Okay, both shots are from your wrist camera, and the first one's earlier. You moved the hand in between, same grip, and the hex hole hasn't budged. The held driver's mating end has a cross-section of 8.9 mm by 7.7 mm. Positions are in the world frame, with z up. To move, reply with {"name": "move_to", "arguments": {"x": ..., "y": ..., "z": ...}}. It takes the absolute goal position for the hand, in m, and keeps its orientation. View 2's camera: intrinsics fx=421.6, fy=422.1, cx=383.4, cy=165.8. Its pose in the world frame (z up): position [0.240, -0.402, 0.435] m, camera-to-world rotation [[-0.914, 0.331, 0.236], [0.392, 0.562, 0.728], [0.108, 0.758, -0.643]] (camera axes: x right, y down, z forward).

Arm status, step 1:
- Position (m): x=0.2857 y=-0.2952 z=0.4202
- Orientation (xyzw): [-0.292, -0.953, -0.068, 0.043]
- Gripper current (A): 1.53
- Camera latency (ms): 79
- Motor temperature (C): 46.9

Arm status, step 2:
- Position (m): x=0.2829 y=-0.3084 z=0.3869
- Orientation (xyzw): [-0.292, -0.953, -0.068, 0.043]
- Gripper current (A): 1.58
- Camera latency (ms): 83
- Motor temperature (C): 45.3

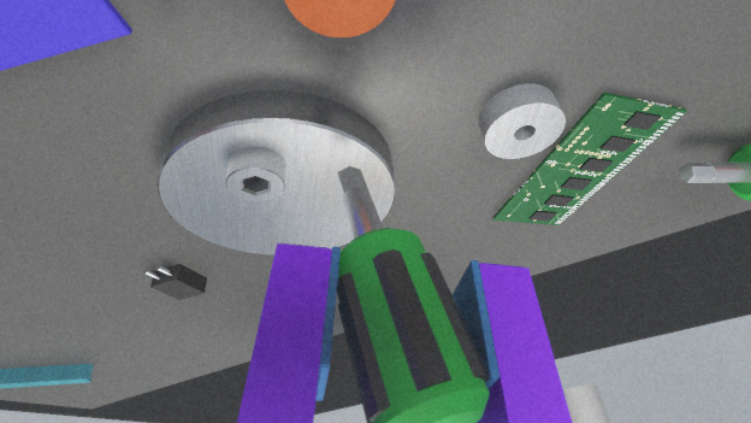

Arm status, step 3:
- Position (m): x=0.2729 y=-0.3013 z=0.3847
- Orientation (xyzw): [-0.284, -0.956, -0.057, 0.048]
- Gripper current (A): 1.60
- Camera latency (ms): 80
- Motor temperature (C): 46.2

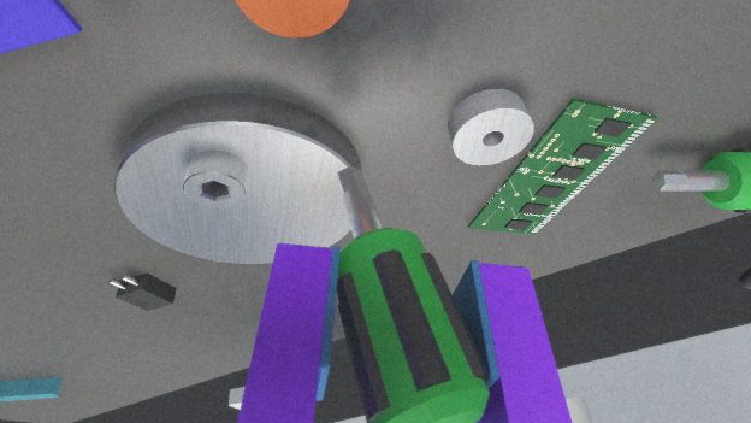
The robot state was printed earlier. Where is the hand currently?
x=0.2729 y=-0.3013 z=0.3847
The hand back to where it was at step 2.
{"name": "move_to", "arguments": {"x": 0.2829, "y": -0.3084, "z": 0.3869}}
